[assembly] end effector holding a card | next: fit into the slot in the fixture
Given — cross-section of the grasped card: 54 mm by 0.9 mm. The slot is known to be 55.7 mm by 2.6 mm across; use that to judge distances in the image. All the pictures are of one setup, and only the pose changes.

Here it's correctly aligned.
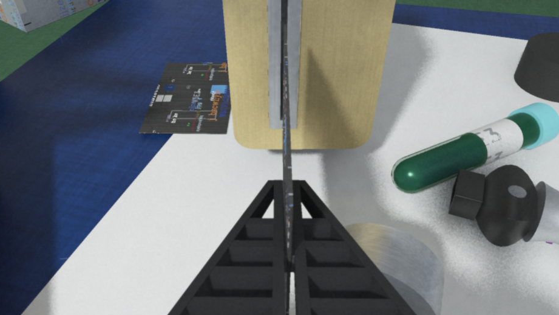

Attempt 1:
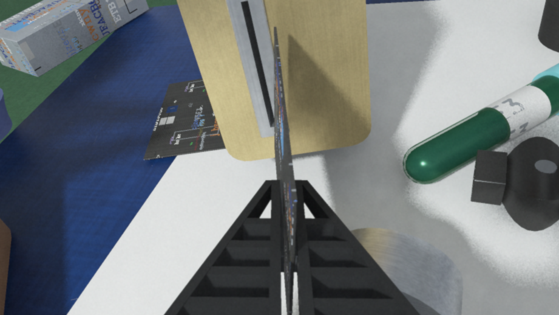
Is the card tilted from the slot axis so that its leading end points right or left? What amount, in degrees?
left, 2°
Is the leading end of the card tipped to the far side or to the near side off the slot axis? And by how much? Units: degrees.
far side, 1°
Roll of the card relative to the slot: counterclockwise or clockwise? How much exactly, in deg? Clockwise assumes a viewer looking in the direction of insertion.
clockwise, 10°
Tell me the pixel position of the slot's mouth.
(260, 70)

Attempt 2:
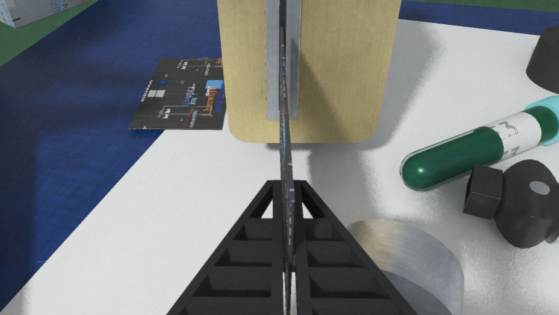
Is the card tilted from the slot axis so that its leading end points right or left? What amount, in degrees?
left, 1°
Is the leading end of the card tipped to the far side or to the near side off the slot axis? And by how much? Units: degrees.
0°
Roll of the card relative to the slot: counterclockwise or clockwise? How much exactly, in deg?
0°
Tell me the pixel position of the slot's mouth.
(282, 49)

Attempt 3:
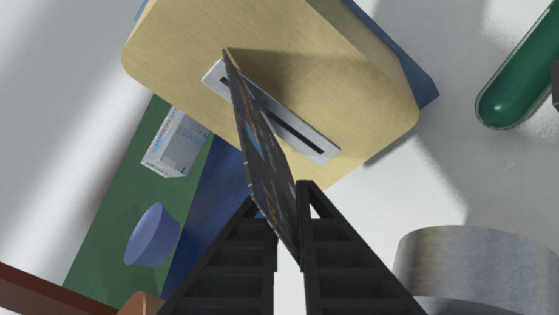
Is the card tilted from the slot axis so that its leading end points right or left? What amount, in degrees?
left, 9°
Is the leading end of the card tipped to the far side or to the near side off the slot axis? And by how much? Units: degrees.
far side, 7°
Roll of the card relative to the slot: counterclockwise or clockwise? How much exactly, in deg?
clockwise, 23°
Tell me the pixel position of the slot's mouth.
(275, 118)

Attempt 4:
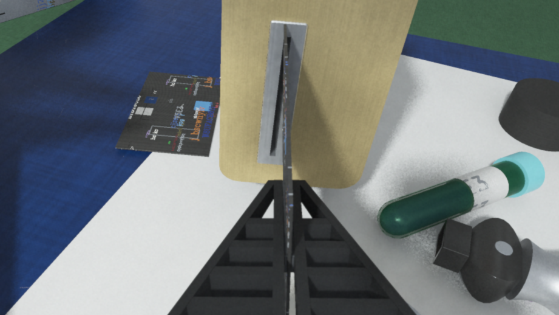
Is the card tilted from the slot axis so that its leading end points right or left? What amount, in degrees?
0°
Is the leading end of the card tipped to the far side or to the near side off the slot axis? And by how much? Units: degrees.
0°
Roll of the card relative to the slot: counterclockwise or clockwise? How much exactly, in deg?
counterclockwise, 6°
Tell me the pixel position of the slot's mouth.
(279, 102)

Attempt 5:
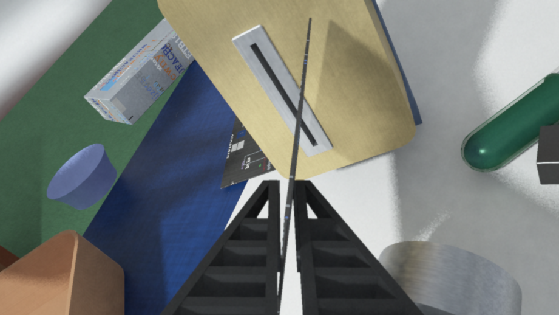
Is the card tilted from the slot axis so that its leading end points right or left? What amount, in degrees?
right, 4°
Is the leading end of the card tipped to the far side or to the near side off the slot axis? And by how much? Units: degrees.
near side, 2°
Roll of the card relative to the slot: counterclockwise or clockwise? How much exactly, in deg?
clockwise, 31°
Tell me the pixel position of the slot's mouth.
(287, 99)

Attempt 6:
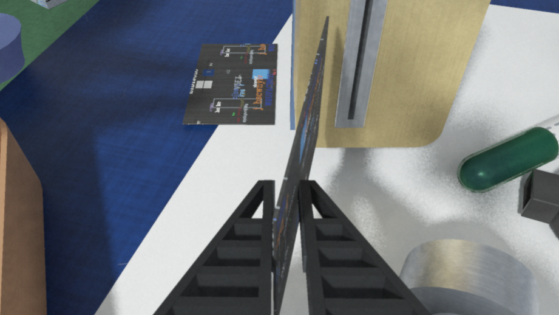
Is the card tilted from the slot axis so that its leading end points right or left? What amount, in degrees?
right, 11°
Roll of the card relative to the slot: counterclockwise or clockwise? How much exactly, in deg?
0°
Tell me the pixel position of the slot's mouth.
(359, 64)

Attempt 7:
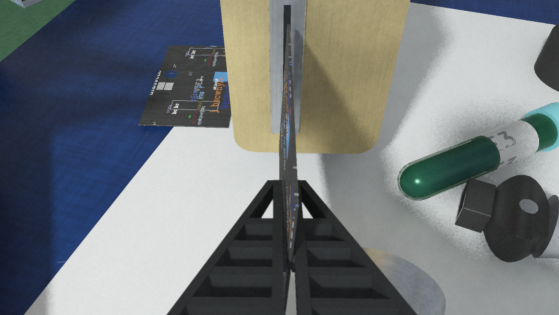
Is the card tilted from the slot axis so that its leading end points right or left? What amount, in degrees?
left, 2°
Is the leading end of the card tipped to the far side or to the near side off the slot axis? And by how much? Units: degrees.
far side, 5°
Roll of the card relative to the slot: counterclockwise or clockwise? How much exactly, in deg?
clockwise, 3°
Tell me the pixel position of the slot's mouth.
(286, 72)
